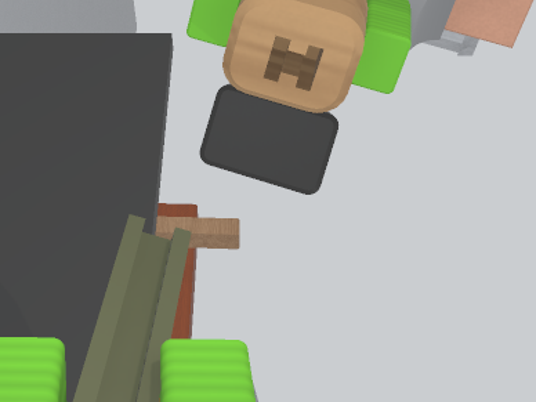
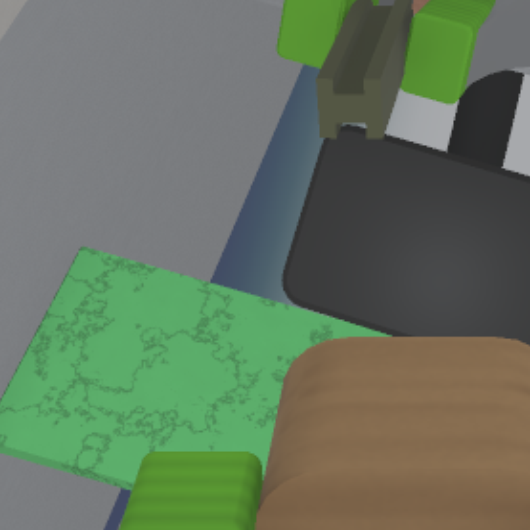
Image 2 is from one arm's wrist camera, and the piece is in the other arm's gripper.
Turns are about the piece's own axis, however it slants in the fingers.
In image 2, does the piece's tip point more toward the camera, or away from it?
Toward
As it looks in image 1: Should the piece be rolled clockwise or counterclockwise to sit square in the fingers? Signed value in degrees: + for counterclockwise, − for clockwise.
12
